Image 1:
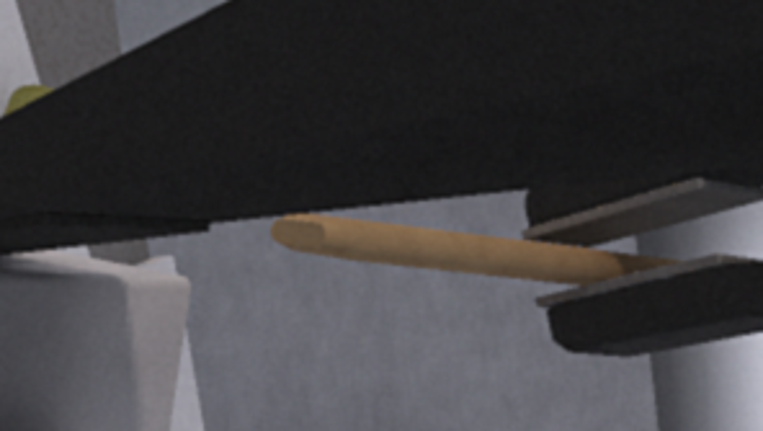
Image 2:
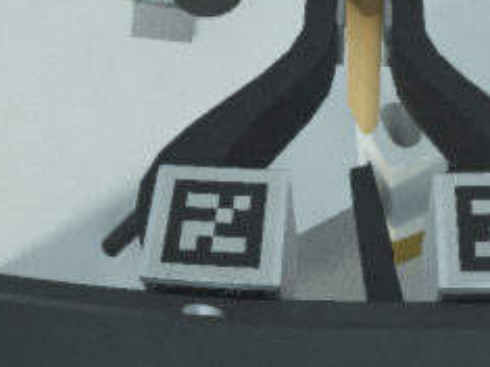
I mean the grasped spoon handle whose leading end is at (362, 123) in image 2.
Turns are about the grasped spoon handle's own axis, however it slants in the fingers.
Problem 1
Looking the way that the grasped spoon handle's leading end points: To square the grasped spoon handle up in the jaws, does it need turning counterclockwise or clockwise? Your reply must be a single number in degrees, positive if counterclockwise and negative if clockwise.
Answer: -24
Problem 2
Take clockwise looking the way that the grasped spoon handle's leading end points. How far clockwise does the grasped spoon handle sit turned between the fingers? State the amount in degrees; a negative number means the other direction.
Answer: -24
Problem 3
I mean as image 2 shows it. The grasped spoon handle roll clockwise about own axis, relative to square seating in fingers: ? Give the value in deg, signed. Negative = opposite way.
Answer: -24
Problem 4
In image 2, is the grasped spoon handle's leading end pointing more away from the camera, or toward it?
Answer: Away
